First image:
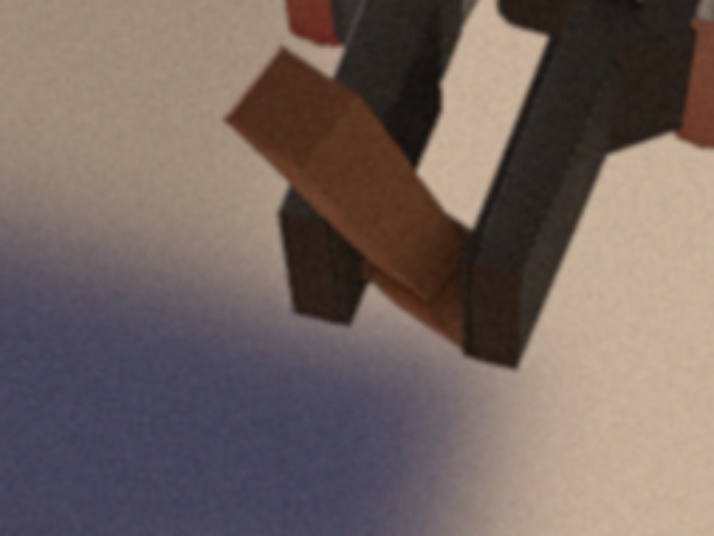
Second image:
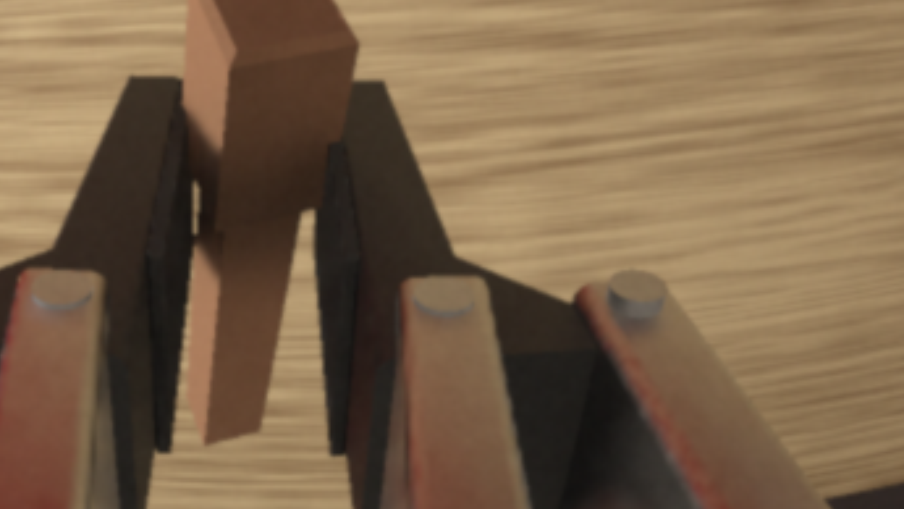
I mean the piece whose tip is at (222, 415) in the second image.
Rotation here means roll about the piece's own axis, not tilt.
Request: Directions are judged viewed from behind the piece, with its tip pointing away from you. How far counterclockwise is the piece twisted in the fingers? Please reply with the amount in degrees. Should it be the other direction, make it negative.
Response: 20

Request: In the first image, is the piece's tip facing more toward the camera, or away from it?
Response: Toward

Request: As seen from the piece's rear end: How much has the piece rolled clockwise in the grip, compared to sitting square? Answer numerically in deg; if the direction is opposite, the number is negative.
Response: -20
